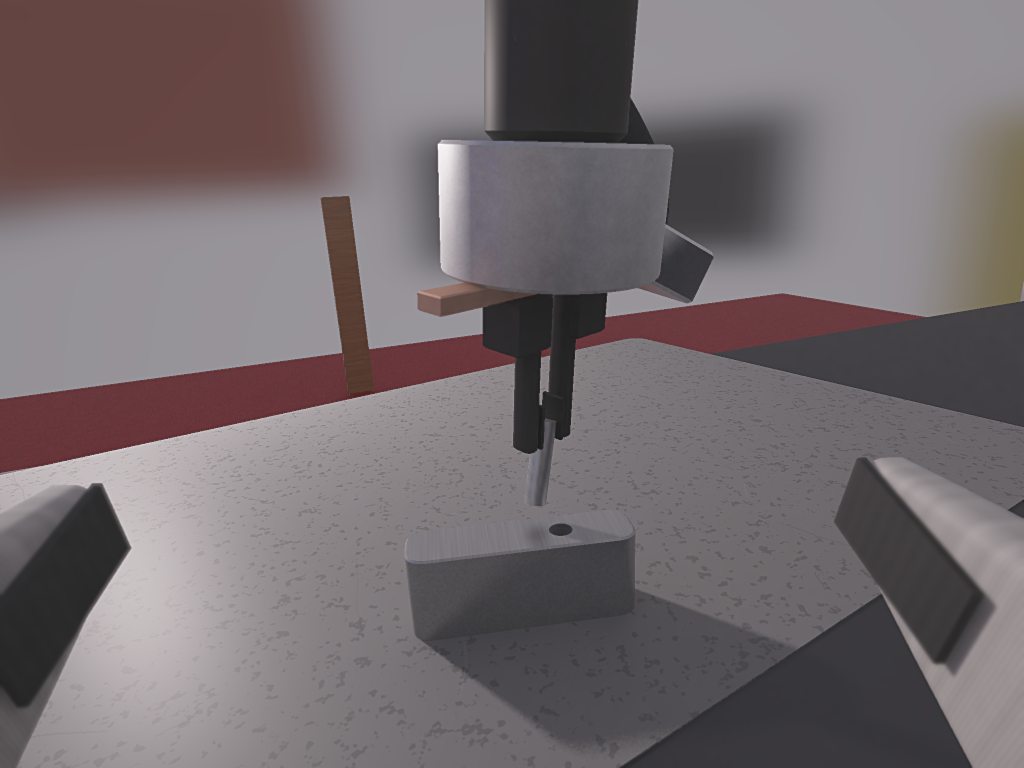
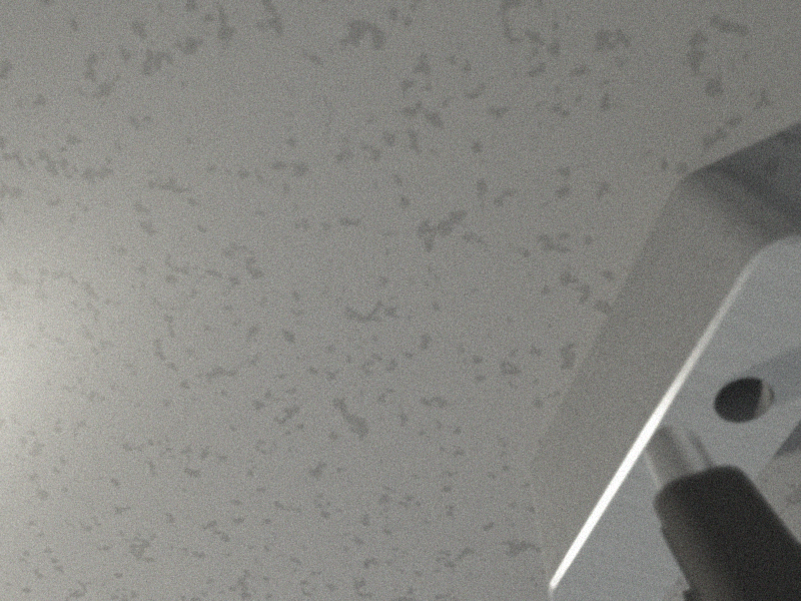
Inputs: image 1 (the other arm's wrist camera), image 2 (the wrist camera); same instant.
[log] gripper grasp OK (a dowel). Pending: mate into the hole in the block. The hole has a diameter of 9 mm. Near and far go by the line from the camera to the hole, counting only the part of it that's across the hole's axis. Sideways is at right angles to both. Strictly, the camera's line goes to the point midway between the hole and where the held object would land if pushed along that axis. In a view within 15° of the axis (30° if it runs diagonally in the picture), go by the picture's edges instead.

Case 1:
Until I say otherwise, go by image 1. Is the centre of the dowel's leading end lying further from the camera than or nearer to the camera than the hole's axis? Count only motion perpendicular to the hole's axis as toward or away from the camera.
Further

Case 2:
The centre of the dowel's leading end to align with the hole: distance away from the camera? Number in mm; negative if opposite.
-9

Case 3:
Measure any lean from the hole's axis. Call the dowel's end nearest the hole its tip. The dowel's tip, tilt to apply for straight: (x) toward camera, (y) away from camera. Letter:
y

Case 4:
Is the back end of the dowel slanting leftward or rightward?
It slants rightward.

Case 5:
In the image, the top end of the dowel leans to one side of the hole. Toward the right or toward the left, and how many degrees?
Toward the right, 9°

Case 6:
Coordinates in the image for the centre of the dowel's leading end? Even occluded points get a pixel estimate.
[535, 502]

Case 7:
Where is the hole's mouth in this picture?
[560, 529]

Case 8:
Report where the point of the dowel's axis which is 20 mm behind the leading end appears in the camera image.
[541, 452]

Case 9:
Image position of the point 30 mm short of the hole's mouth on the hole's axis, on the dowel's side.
[558, 456]

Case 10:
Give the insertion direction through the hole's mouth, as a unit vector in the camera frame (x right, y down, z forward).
[0.06, 0.95, 0.30]

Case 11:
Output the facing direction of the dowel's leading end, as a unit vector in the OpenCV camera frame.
[-0.12, 0.99, 0.09]

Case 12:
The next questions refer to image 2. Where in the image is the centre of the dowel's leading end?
[674, 451]

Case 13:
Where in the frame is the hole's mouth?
[743, 400]

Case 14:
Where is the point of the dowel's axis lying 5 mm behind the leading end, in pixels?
[682, 467]

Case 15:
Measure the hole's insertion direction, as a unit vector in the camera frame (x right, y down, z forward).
[0.07, -0.47, 0.88]

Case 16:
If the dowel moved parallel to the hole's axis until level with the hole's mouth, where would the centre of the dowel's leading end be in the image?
[660, 421]

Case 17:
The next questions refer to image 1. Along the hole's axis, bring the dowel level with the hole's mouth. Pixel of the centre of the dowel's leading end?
[535, 518]

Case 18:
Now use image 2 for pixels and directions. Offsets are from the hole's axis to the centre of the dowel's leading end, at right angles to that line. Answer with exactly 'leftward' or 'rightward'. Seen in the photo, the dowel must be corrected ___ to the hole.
rightward

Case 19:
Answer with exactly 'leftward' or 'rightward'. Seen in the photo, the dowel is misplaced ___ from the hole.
leftward
